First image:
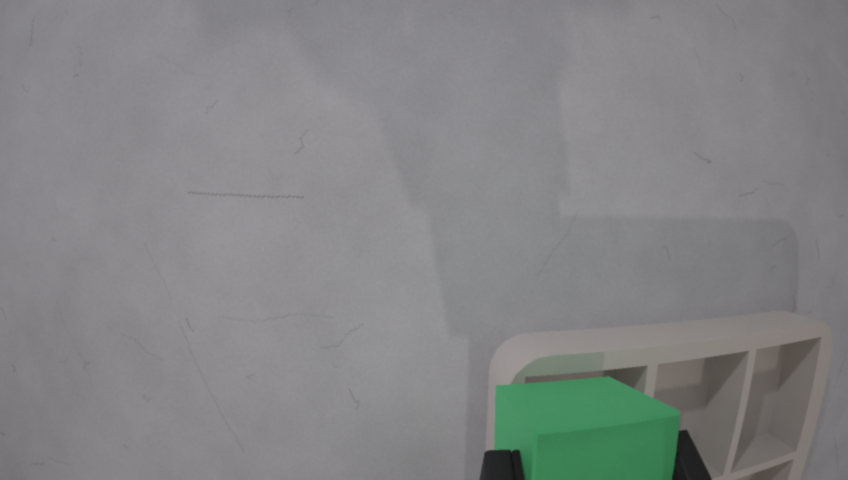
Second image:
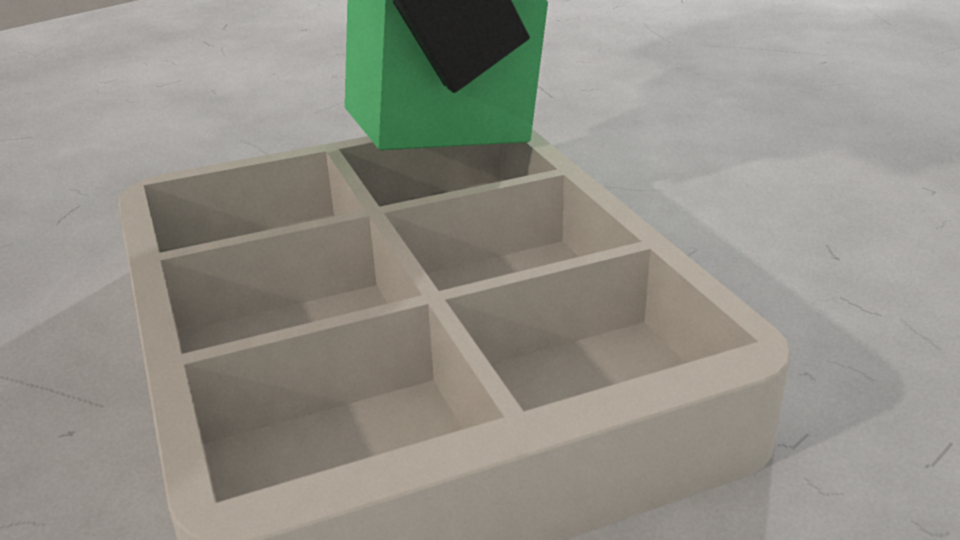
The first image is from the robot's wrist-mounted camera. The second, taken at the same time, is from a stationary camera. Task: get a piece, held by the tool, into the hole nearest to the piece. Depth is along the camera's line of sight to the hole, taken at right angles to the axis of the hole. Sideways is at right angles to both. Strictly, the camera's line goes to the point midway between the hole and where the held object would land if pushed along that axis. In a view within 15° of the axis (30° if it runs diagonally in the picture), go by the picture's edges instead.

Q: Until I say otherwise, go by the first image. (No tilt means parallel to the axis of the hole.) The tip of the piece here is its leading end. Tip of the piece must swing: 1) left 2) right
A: 2
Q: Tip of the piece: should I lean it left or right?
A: Right.
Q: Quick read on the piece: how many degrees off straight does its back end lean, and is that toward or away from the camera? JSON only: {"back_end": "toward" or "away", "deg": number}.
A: {"back_end": "toward", "deg": 7}
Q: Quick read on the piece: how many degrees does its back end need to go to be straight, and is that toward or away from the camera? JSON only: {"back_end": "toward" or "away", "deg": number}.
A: {"back_end": "away", "deg": 7}
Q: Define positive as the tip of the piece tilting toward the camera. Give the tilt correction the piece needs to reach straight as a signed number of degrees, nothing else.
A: 7
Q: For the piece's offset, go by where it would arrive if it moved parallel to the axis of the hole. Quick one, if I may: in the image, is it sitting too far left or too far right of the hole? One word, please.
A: left
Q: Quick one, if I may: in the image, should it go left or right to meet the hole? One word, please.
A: right
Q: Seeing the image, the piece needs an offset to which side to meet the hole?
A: The right
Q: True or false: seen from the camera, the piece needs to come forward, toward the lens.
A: False
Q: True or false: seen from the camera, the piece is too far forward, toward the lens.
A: True
